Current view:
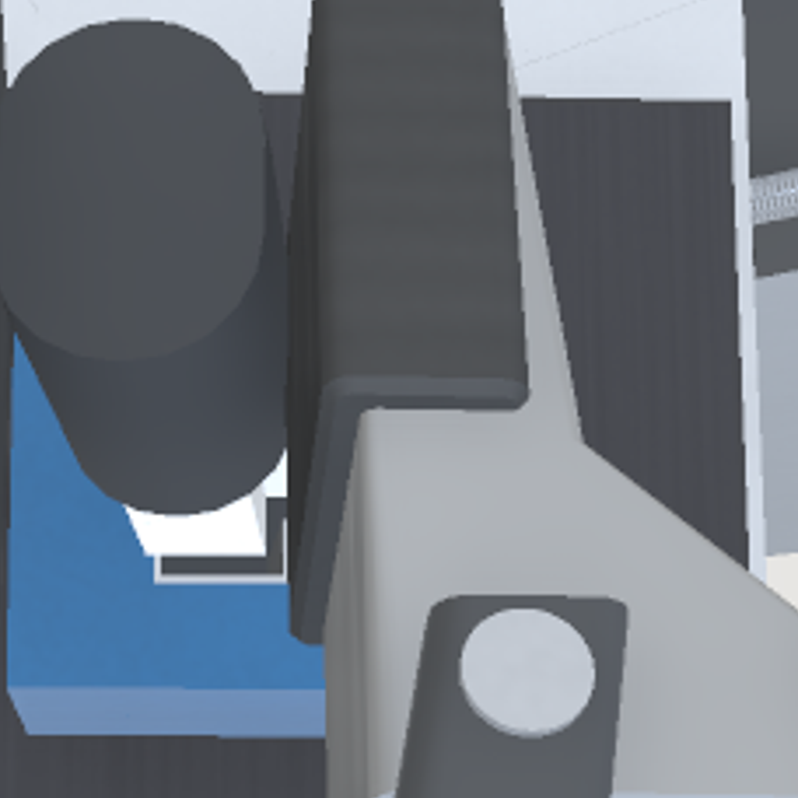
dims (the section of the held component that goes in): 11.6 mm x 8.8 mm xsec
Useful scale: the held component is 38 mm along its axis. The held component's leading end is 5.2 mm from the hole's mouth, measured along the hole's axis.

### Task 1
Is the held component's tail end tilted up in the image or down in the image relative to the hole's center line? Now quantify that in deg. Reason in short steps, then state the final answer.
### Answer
Tip at (208, 455)
30 mm back along its center line: (149, 260)
If it were straight, that would be at (229, 320)
The difference has a component of 60.3 px up in the image
At about 21.85 px/mm, that's 60.3 / 21.85 = 2.8 mm
Its tail end leans asin(2.8 / 30) = 5° that way, so its tip points down in the image
=> 5 deg up
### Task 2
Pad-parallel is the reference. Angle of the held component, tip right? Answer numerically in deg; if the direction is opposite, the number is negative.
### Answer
7
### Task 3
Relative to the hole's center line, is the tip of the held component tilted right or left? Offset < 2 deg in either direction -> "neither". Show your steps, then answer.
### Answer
Tip at (208, 455)
30 mm back along its center line: (149, 260)
If it were straight, that would be at (229, 320)
The difference has a component of 80.6 px left
At about 22.62 px/mm, that's 80.6 / 22.62 = 3.6 mm
Its tail end leans asin(3.6 / 30) = 7° that way, so its tip points right
=> right
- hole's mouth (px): (222, 473)
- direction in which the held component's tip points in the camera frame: [0.07, 0.29, 0.95]
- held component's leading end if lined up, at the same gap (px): (225, 455)
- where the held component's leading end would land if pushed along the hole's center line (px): (205, 473)
